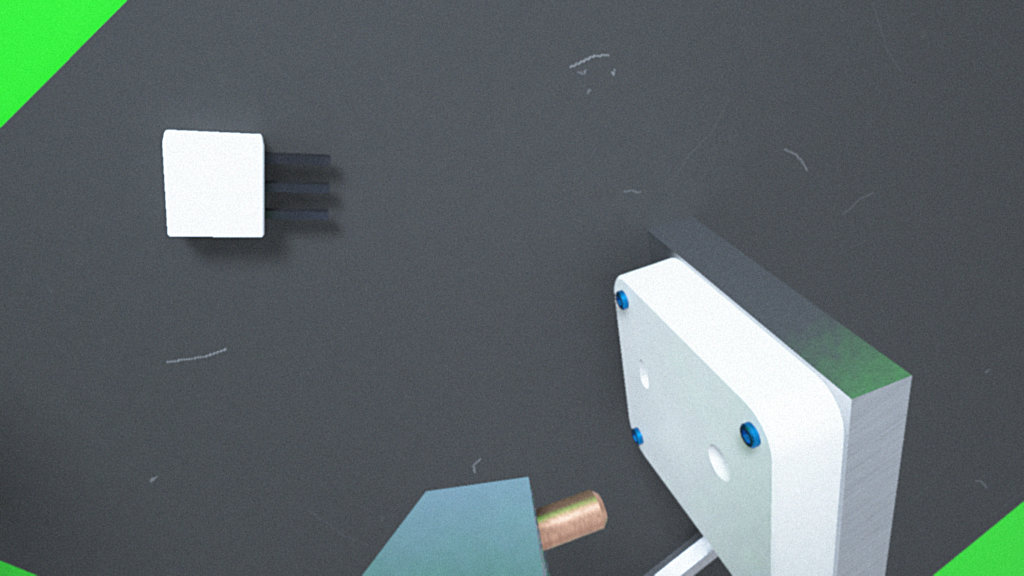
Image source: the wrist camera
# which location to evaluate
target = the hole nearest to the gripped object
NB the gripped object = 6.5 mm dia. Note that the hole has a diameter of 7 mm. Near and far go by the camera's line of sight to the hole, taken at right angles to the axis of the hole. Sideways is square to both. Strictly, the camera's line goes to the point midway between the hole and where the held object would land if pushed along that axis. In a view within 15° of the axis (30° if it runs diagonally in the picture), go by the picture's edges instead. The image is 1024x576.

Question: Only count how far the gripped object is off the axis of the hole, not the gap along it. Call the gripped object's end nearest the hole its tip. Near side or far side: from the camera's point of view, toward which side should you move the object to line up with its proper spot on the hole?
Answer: Far side
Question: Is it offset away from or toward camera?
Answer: Toward
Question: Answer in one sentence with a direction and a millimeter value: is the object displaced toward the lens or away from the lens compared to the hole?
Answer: It is displaced 6.4 mm toward the lens.
